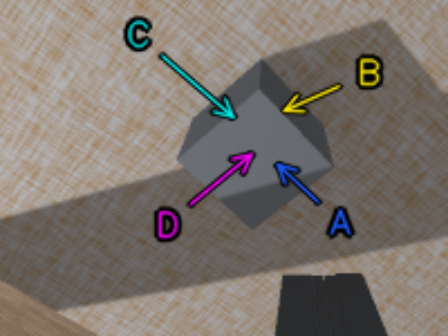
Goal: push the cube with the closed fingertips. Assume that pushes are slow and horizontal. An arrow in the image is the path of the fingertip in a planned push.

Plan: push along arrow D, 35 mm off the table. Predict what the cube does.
It slides along with almost no turn.
